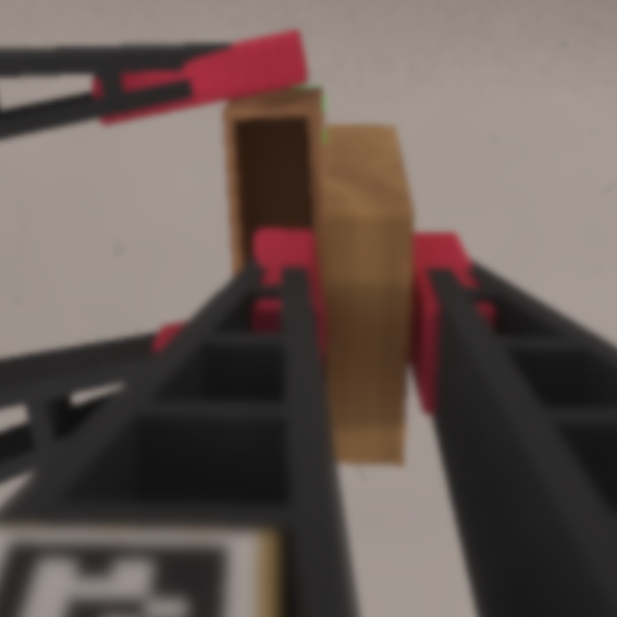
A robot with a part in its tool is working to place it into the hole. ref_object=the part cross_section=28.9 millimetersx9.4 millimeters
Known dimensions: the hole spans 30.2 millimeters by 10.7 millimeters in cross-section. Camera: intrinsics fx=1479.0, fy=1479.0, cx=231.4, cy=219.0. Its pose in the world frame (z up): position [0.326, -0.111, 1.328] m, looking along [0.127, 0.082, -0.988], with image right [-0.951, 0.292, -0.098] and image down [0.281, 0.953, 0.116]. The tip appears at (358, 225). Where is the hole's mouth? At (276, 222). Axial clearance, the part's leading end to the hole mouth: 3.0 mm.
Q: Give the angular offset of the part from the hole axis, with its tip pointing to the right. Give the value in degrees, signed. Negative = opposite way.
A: -1.6
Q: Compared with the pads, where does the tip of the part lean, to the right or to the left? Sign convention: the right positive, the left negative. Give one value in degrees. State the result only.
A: 2.5
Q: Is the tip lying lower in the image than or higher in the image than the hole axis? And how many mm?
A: Higher, 0.4 mm
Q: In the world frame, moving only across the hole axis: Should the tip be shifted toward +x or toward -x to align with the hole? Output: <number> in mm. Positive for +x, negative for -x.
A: 11.2
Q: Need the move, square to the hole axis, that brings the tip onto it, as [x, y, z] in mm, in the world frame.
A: [11.2, -3.1, 0.0]
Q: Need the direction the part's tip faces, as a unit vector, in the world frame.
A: [-0.01, -0.14, -0.99]
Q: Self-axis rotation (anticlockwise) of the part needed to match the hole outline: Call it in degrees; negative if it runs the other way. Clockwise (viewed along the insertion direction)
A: 4.2
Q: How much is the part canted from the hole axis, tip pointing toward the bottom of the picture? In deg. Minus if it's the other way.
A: -2.6
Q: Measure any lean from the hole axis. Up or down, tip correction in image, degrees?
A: Down 2.6°
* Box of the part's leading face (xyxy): [326, 127, 390, 320]
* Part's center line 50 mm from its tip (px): (365, 341)
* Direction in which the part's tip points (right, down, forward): [0.07, -0.25, 0.97]
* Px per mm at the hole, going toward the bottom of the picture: 6.9
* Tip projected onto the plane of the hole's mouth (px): (358, 221)
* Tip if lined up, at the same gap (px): (274, 226)
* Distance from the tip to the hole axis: 11.7 mm
